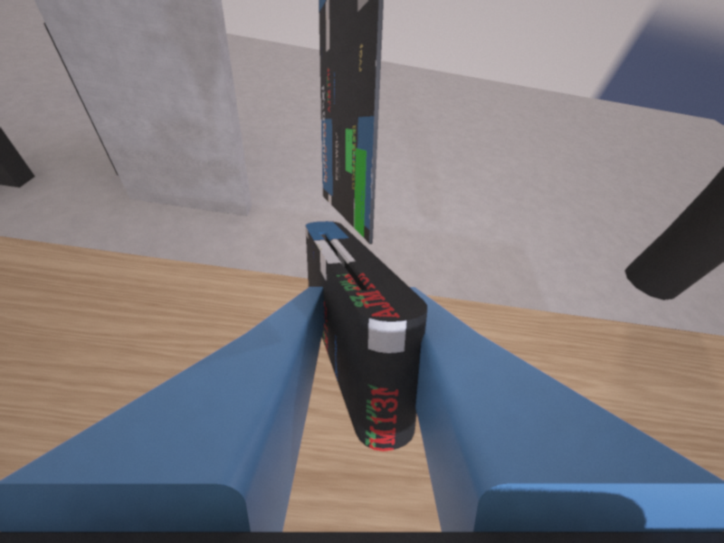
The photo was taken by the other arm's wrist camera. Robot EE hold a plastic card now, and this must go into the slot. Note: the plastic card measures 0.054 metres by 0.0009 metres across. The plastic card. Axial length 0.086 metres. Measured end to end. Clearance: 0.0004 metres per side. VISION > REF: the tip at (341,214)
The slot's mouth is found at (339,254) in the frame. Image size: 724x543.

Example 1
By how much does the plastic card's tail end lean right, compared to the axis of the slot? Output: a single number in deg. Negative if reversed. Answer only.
1

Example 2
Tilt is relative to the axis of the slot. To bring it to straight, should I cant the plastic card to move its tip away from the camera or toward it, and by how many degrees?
Tip toward the camera, 3°

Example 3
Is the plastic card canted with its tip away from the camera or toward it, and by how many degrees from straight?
Tip away from the camera, 3°

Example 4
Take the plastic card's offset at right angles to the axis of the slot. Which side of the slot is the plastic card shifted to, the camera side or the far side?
The camera side, 2.5 mm.

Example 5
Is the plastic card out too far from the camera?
No

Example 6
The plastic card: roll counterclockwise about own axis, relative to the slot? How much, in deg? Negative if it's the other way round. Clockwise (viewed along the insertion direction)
0

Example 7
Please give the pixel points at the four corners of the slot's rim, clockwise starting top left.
(320,233), (325,233), (368,287), (361,288)

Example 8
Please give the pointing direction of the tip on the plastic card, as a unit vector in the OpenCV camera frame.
[-0.03, 0.91, 0.41]

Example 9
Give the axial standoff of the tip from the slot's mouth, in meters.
0.0132

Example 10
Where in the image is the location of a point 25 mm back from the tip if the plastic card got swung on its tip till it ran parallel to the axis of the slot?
(340,122)

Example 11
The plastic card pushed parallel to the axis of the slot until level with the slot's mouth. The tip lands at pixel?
(341,256)
